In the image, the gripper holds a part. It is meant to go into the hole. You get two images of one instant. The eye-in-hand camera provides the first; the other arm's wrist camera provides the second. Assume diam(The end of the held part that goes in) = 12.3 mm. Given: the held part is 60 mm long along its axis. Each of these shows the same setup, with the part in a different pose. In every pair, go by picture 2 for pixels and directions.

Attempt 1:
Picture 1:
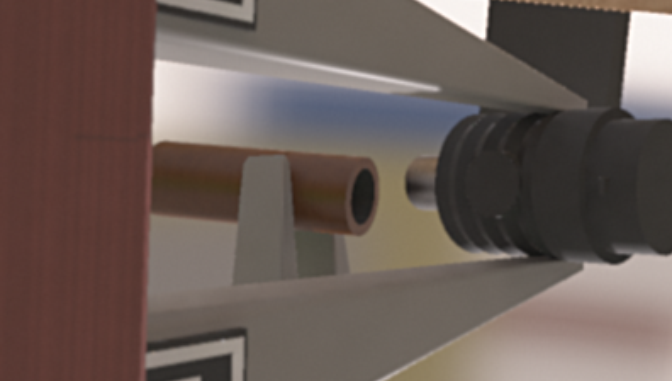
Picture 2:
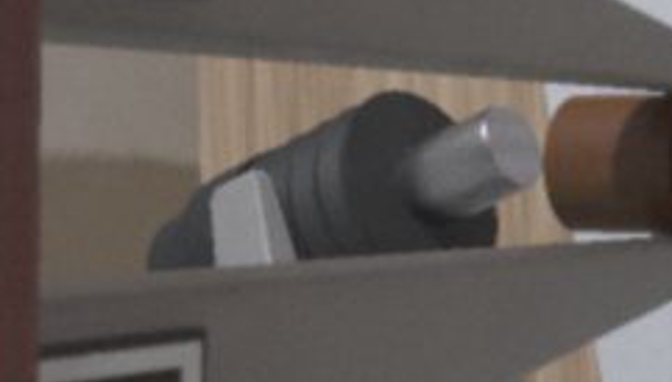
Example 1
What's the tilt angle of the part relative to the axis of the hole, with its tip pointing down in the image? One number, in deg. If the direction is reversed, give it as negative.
-21.3
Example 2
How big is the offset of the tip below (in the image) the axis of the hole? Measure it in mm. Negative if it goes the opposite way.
-2.4
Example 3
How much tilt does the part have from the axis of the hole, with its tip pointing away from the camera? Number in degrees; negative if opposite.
-3.7
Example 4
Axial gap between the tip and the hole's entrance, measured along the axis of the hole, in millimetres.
12.7 mm

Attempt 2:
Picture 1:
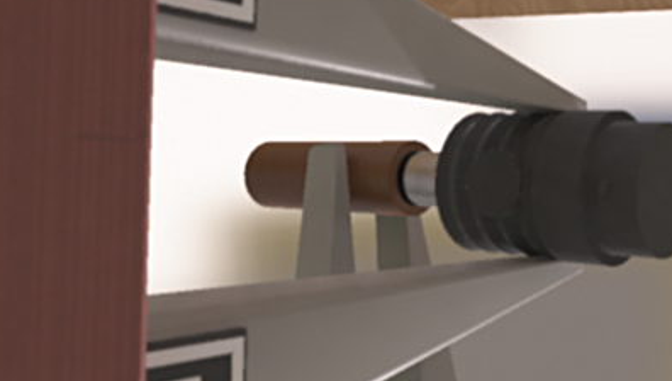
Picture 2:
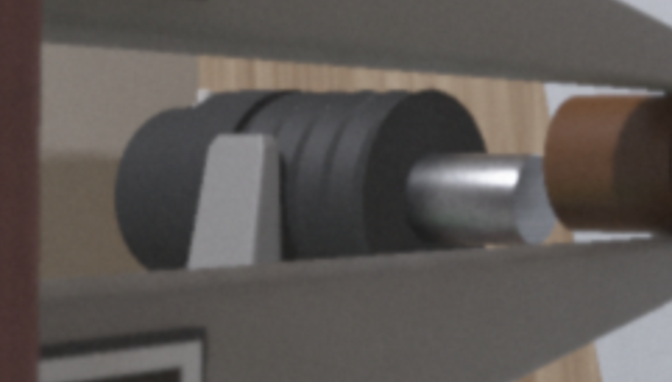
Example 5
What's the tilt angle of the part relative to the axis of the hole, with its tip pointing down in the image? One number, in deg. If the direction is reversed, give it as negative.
0.1
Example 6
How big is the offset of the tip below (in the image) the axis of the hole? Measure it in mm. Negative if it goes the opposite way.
4.8
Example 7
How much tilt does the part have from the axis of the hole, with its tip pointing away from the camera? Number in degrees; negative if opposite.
1.0
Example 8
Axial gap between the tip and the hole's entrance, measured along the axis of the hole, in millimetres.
6.4 mm

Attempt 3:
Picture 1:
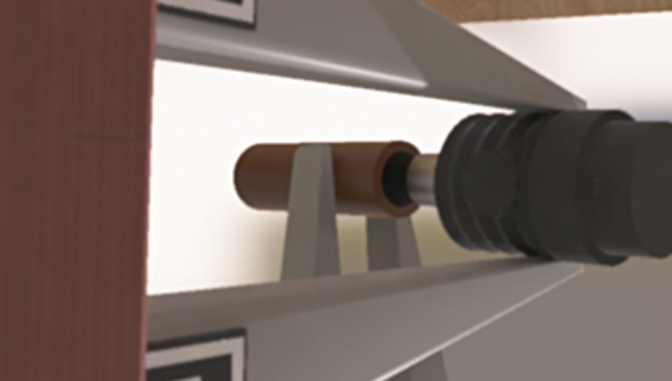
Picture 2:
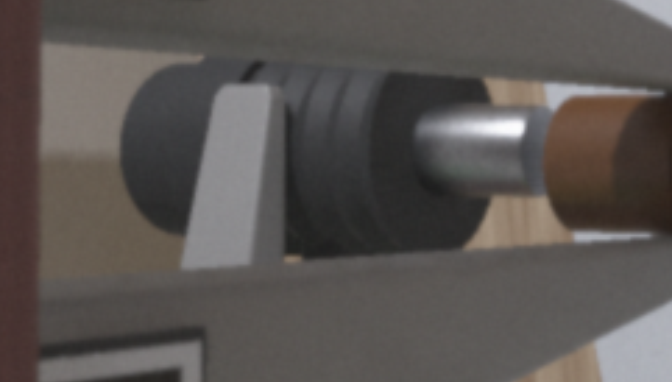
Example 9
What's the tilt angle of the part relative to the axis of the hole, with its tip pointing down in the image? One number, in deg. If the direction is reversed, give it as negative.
0.2
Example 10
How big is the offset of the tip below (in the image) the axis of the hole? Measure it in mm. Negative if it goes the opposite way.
-1.7
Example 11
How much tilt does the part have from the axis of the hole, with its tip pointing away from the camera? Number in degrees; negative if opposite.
1.1
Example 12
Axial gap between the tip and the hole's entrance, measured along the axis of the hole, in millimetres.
5.4 mm

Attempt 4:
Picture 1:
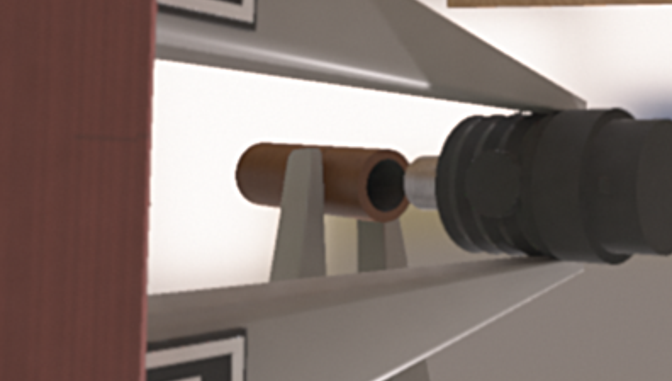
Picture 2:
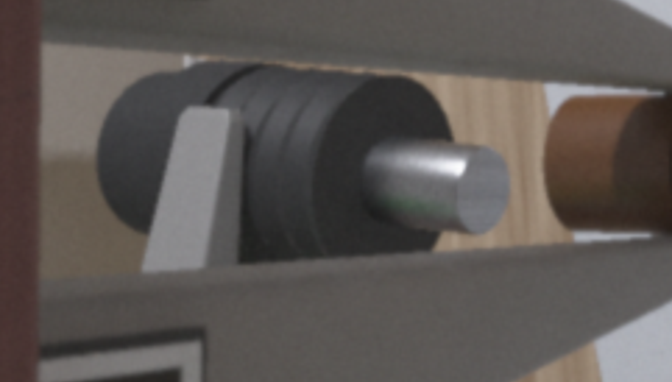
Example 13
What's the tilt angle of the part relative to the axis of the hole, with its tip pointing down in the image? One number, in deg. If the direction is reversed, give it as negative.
4.8
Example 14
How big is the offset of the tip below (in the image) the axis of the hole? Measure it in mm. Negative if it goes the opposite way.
3.7
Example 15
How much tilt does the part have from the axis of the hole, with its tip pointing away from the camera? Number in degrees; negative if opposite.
-2.7
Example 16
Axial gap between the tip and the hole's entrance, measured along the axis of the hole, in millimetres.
15.8 mm

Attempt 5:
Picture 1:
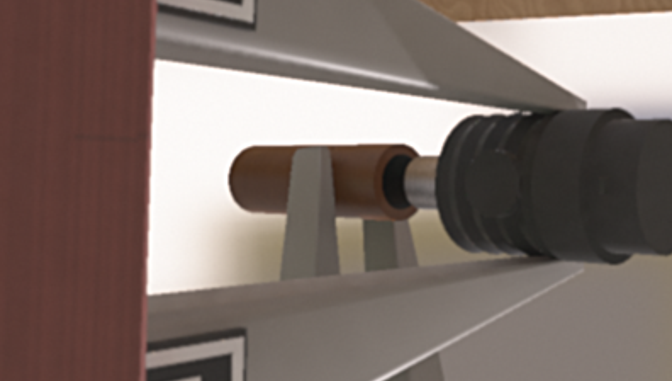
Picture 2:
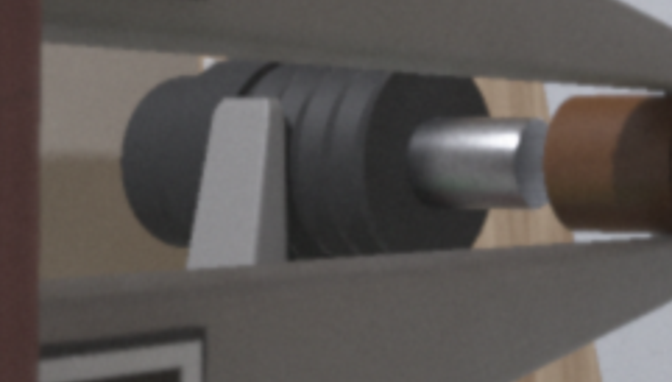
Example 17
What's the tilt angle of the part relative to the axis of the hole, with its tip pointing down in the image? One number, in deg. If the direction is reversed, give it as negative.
0.0
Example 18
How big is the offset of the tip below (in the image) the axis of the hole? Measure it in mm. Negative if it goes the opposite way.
0.0
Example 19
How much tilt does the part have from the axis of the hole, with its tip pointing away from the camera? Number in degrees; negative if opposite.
0.0
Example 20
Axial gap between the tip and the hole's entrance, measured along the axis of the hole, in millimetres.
6.2 mm

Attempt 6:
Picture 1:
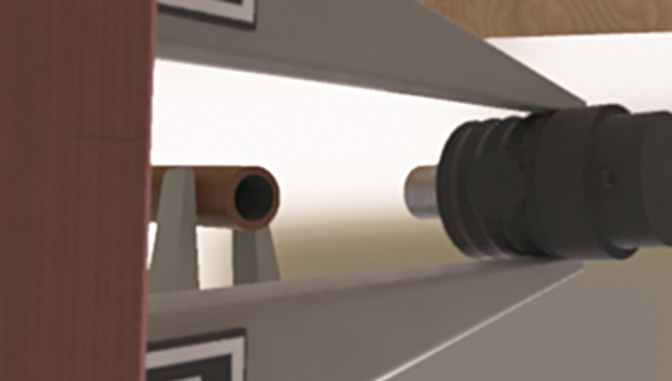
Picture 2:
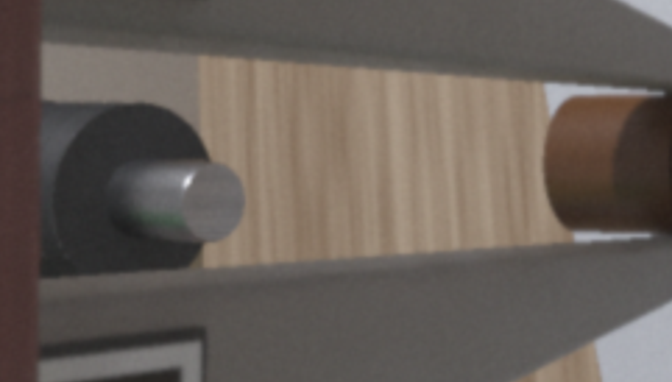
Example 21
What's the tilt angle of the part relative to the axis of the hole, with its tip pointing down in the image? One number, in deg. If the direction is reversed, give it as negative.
1.4
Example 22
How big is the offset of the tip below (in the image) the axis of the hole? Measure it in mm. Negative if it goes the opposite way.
6.0
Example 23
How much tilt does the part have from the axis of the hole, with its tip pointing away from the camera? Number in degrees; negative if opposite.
-3.7
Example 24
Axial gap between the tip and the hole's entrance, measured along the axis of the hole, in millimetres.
64.5 mm
